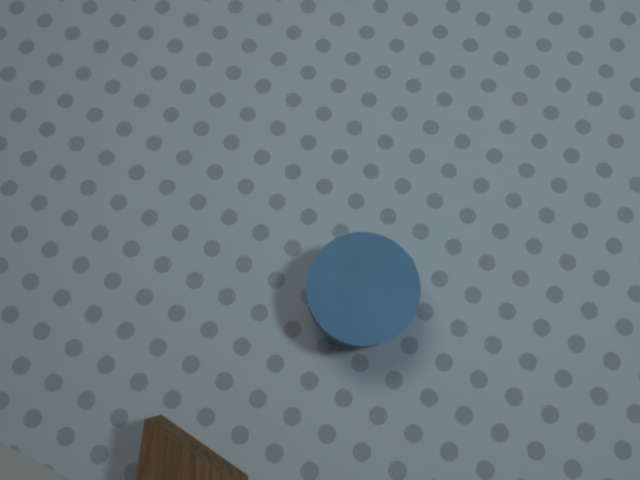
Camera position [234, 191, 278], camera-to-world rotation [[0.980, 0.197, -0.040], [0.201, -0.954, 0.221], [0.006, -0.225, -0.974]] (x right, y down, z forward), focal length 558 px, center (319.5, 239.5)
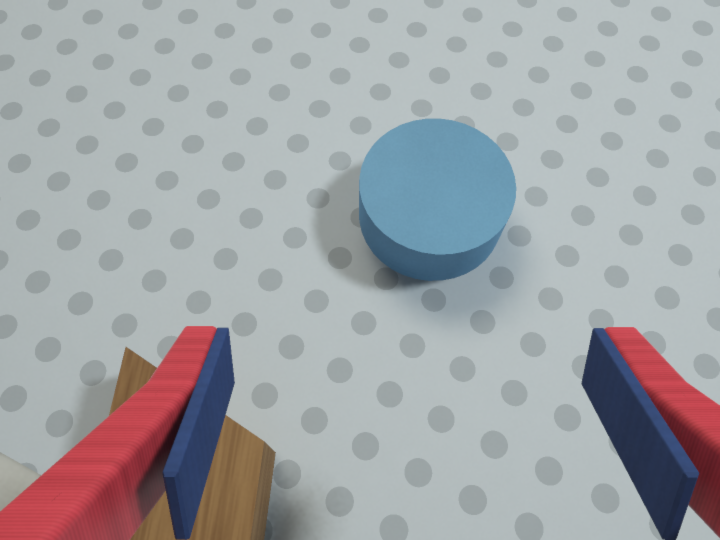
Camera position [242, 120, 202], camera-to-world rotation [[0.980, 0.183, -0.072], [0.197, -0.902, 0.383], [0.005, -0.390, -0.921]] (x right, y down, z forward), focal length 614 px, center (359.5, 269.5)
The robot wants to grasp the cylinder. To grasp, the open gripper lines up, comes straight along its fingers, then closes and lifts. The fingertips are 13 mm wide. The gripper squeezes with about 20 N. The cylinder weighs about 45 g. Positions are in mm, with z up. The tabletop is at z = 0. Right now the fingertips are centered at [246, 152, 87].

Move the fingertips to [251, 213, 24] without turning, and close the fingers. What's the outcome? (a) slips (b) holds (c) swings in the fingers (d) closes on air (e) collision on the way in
a
